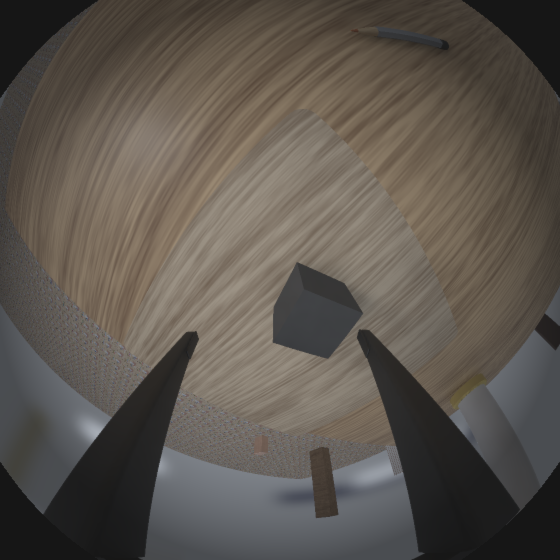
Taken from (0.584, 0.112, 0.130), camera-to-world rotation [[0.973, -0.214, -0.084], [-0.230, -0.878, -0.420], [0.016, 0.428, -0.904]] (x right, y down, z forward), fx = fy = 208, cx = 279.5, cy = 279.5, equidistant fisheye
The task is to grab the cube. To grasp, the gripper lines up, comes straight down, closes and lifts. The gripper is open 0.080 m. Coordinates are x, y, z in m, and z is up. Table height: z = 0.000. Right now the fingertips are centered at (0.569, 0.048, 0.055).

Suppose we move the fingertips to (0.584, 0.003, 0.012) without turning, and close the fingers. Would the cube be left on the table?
Yes.
